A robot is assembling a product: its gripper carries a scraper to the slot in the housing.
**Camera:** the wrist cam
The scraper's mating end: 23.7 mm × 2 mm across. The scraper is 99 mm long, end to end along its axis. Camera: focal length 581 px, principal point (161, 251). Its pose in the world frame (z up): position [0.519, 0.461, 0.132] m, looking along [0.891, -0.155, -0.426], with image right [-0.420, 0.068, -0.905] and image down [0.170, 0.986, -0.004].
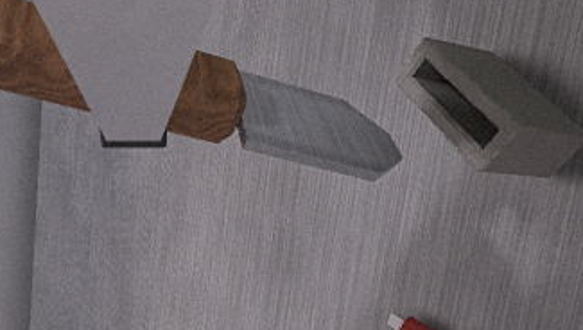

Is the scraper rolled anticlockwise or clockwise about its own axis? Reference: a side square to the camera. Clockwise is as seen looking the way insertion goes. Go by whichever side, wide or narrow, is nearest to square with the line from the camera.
Clockwise
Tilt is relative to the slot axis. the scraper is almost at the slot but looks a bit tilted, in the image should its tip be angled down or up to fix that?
its tip should be angled up.
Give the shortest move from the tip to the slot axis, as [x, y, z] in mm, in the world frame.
[3.4, -13.6, 0.0]
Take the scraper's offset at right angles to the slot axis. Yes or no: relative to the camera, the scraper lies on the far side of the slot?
No
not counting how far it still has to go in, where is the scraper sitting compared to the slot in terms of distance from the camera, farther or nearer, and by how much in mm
nearer, 9.3 mm
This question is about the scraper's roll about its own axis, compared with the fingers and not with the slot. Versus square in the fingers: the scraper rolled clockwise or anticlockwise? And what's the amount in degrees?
9° anticlockwise
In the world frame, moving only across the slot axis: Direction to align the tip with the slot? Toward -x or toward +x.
+x
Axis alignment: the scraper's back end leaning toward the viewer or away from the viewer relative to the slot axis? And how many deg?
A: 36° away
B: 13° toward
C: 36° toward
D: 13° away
D
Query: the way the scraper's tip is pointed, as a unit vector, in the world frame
[-0.15, 0.21, -0.97]
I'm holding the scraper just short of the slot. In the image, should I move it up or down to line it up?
up
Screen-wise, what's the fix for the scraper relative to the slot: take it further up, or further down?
Take it further up on the screen.
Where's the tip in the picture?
(394, 147)
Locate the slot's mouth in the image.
(450, 100)
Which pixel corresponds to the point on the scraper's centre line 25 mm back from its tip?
(276, 116)
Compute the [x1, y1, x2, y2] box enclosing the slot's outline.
[409, 57, 496, 148]
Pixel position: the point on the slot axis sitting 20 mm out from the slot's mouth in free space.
(380, 89)
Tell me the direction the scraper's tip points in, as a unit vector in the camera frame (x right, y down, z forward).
[0.95, 0.18, 0.25]
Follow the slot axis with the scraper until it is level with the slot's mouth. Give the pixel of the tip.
(473, 156)
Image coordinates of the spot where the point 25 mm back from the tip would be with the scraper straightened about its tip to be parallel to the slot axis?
(287, 136)
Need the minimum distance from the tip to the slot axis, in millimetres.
14.0
